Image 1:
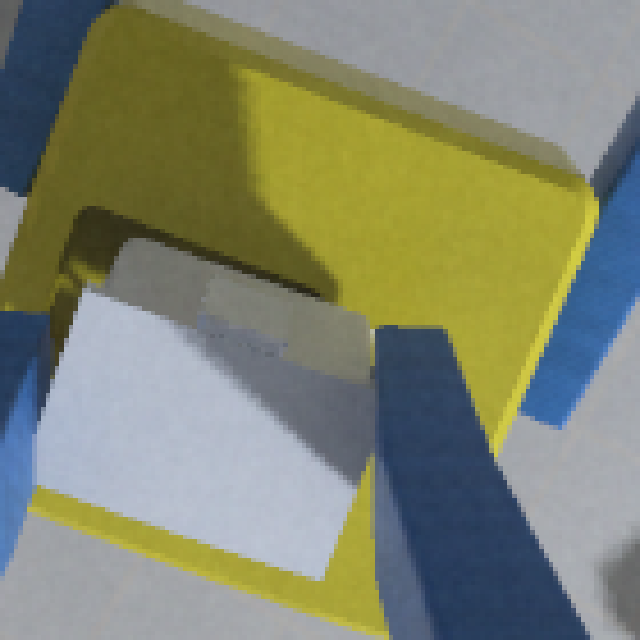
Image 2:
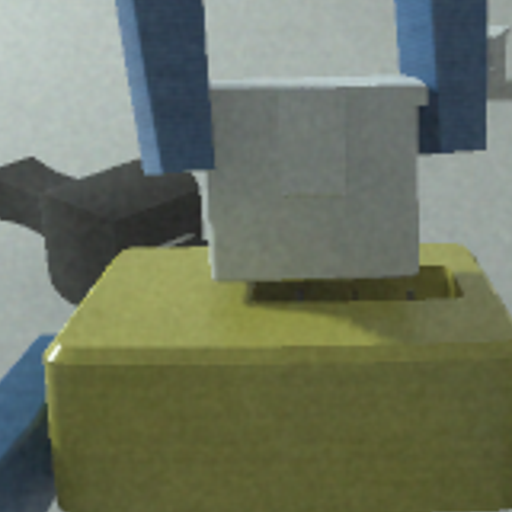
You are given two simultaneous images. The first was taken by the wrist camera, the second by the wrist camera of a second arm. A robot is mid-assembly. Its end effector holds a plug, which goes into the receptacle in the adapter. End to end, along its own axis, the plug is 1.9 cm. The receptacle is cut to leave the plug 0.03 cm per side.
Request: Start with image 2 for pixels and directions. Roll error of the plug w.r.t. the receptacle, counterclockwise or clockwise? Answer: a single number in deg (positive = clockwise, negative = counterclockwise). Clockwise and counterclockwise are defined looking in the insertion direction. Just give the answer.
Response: -1.3
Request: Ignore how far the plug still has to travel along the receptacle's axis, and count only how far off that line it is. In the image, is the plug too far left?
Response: Yes
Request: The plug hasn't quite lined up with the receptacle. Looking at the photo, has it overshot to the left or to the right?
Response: It has overshot to the left.
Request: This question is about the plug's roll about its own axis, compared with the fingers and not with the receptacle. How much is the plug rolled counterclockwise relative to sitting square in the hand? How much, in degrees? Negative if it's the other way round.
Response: -18.1
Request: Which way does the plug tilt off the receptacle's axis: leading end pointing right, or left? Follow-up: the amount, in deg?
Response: right, 0.6°
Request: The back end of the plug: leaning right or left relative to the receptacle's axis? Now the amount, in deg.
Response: left, 0.6°
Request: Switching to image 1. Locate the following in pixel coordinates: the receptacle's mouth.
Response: (174, 330)
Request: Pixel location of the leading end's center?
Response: (223, 356)
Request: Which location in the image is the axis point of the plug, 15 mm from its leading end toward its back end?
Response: (208, 419)
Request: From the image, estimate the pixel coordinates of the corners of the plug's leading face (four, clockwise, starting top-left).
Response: (127, 231), (376, 318), (316, 476), (73, 392)
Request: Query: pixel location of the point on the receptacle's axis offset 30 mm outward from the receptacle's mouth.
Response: (126, 459)
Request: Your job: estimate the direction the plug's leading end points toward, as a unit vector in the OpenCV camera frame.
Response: [-0.01, -0.12, 0.99]
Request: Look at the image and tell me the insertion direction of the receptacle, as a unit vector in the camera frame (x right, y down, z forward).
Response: [0.00, -0.11, 0.99]
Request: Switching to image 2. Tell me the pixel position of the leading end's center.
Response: (314, 265)
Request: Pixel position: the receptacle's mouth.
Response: (355, 283)
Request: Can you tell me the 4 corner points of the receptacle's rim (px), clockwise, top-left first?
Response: (257, 268), (449, 265), (466, 298), (250, 303)
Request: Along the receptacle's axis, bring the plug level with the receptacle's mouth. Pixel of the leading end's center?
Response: (314, 284)
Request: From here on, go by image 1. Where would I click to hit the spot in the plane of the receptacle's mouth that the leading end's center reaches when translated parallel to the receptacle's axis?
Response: (225, 349)
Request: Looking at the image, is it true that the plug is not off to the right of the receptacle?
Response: No
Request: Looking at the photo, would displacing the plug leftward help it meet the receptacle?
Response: Yes
